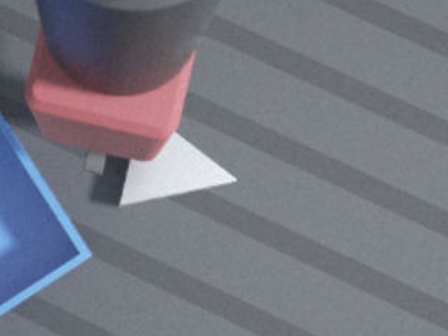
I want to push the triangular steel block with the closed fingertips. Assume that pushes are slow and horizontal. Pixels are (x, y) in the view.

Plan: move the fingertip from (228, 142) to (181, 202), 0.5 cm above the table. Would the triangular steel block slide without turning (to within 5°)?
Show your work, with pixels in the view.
In the view, it goes mostly down.
The center of mass is at (164, 166).
The push's line passes right of the center of mass.
Pushing down, right of the center of mass, turns it clockwise.
Answer: No
